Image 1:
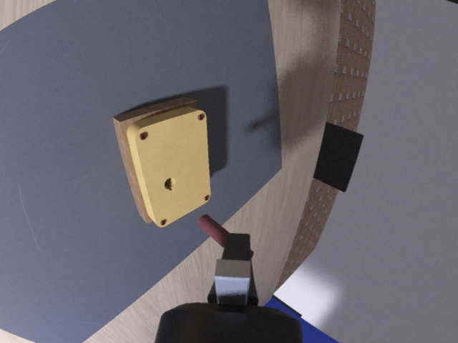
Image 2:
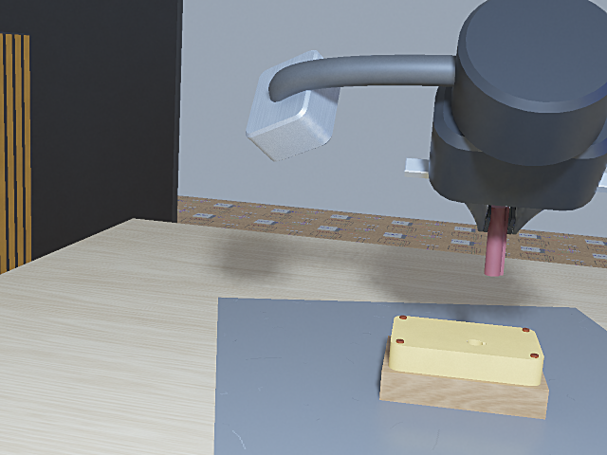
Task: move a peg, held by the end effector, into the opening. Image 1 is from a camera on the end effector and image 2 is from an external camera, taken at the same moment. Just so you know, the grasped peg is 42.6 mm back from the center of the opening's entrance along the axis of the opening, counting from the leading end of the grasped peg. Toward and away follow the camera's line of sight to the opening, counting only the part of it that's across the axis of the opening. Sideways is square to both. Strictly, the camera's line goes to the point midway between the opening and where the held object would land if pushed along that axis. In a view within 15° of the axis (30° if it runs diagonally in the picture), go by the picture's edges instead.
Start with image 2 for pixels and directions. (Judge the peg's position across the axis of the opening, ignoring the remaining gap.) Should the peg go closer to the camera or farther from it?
Farther
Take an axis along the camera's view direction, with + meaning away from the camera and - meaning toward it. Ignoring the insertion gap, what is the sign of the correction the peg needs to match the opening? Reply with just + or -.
+
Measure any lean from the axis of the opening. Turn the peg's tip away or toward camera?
toward
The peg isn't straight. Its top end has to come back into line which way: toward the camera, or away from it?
away
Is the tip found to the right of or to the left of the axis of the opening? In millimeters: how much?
5.4 mm right
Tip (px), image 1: x=203, y=220
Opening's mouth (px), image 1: x=169, y=183
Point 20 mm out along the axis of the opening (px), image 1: x=185, y=196
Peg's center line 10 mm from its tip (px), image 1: x=213, y=228
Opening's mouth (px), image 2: x=475, y=342
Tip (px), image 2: x=492, y=274
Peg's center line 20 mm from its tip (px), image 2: x=495, y=240
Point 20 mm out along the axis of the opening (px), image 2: x=478, y=309
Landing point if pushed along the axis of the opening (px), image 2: x=484, y=344
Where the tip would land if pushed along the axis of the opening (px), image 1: x=168, y=190
